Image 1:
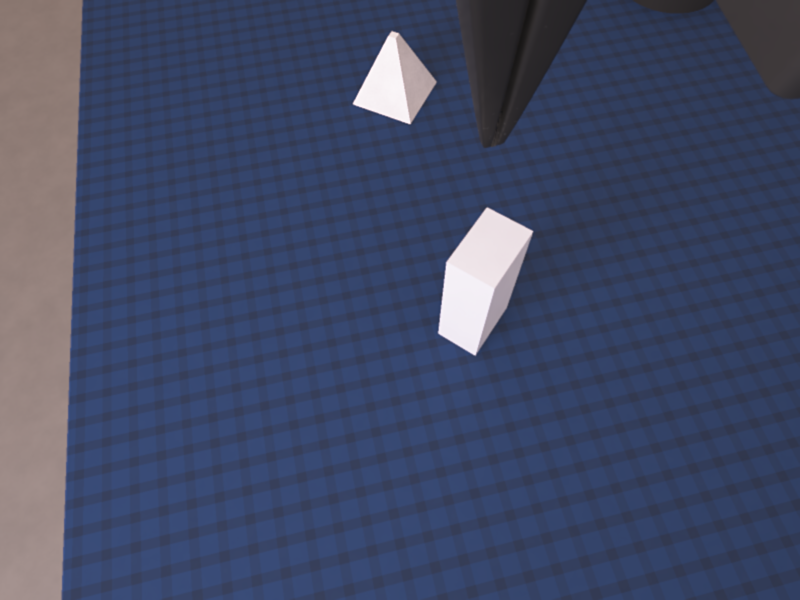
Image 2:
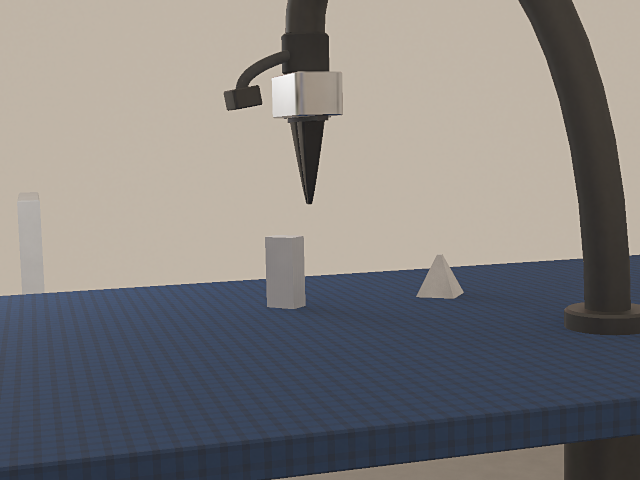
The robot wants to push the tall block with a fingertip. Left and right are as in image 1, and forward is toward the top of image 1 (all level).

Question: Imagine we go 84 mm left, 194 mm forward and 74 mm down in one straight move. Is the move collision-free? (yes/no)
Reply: yes
